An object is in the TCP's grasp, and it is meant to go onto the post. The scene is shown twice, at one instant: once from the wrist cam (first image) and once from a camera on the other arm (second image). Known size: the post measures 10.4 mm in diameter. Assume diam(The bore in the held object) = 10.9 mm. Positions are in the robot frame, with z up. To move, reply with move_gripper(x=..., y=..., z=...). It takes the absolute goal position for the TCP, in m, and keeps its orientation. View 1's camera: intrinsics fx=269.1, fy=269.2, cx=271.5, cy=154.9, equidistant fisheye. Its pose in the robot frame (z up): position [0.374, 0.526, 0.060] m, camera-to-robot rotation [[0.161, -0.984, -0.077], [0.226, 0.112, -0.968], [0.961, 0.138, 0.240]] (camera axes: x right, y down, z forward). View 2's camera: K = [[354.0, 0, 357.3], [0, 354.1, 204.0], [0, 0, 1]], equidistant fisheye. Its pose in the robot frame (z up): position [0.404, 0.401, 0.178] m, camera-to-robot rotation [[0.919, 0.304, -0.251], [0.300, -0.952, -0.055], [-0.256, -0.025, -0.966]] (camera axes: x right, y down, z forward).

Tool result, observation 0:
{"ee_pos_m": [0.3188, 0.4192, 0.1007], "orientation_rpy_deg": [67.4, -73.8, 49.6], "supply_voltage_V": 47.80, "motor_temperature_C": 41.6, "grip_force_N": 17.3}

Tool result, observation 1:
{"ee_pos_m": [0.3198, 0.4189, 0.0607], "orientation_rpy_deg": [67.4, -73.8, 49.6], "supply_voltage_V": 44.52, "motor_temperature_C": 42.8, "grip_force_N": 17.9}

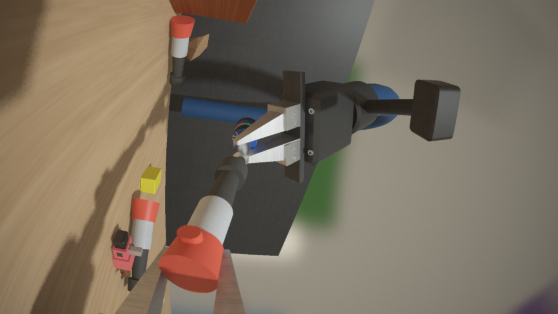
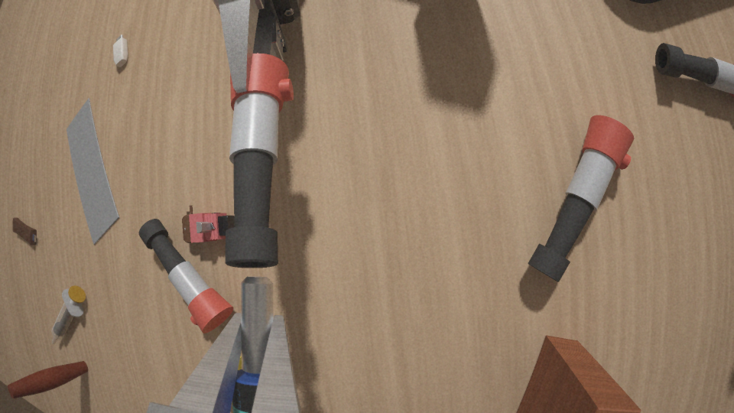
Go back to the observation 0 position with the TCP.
move_gripper(x=0.3188, y=0.4192, z=0.1007)
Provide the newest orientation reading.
[67.4, -73.8, 49.6]
